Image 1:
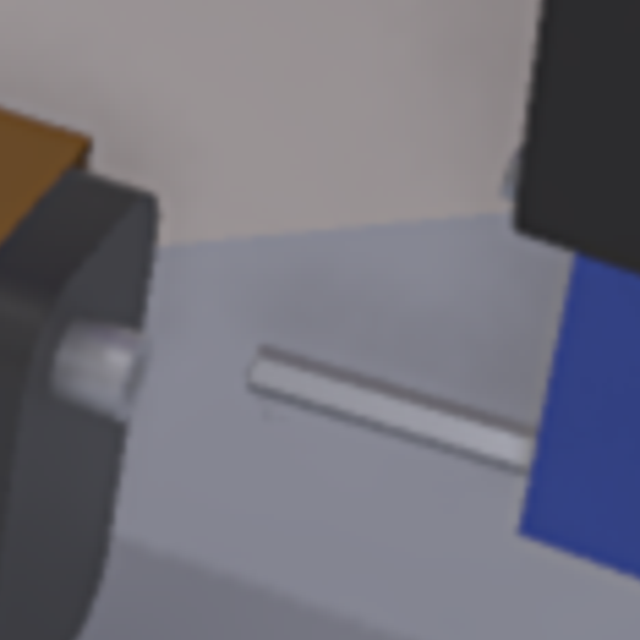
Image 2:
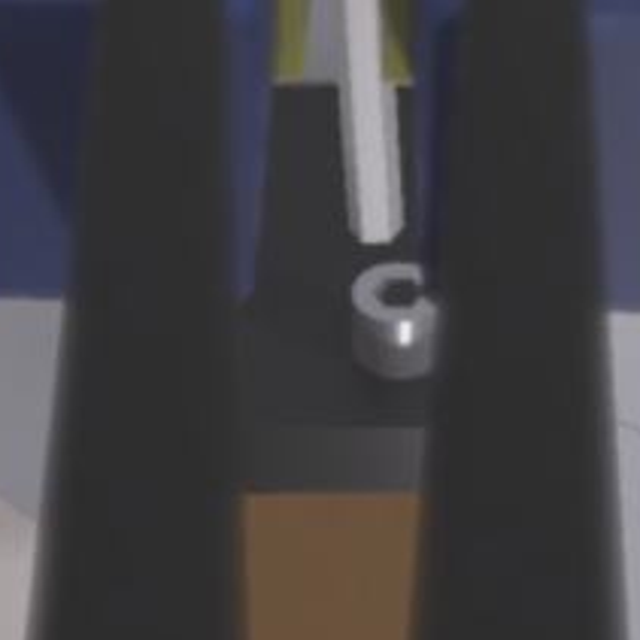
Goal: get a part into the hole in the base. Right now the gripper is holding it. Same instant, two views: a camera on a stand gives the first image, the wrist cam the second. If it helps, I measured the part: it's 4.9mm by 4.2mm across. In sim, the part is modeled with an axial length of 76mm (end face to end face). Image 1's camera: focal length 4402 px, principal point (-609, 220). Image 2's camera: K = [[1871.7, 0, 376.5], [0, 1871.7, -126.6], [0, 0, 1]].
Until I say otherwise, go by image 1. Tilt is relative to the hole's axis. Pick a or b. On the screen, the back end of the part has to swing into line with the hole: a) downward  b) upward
a
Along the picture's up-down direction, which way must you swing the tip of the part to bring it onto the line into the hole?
Upward
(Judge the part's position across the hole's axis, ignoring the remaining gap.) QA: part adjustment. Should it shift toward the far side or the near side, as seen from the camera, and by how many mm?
Far side, 0.8 mm
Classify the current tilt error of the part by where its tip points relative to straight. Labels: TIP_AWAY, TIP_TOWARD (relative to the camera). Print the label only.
TIP_TOWARD
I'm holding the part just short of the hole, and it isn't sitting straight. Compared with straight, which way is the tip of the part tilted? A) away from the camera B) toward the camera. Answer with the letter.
B
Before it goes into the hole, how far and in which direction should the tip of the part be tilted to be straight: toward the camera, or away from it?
2.2° away from the camera
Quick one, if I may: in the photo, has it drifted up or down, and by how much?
Up, 4.6 mm
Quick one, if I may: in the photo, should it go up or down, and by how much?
Down, 4.6 mm
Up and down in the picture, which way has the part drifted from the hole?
Up
